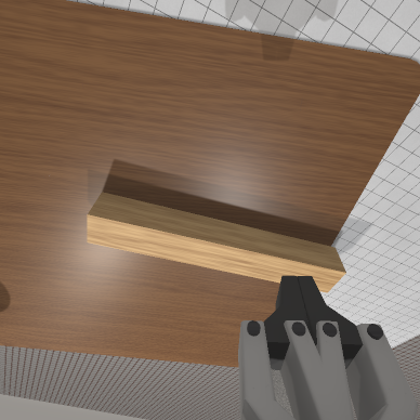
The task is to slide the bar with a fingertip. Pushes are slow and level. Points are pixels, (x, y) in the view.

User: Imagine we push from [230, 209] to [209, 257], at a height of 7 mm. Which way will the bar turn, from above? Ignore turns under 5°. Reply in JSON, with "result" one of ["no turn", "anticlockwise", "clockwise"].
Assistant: {"result": "anticlockwise"}
